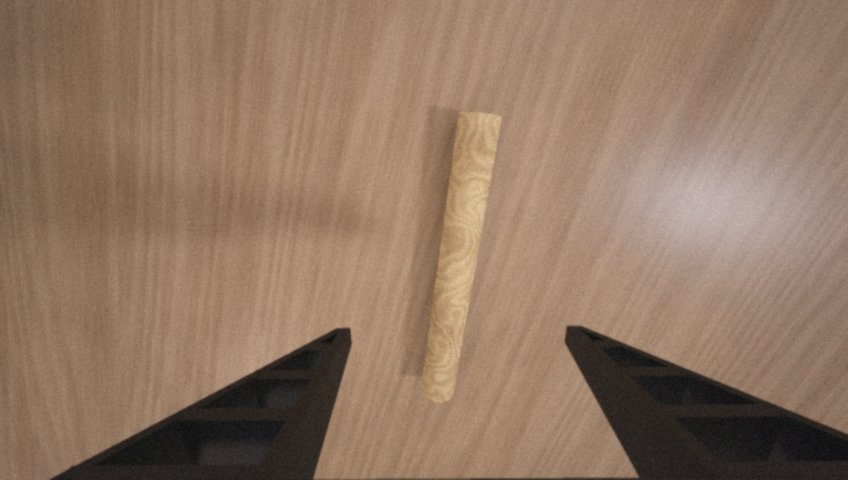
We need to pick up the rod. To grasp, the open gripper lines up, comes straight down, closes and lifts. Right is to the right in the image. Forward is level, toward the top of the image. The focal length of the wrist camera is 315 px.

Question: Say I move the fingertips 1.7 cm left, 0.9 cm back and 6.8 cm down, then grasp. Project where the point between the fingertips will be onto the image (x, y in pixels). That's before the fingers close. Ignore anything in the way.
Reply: [414, 276]

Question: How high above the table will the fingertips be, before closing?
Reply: 0.8 cm

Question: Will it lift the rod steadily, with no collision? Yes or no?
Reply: Yes

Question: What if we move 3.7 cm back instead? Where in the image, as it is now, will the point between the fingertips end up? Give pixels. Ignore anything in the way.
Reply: [454, 421]

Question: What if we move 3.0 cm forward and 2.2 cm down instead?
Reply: [455, 230]
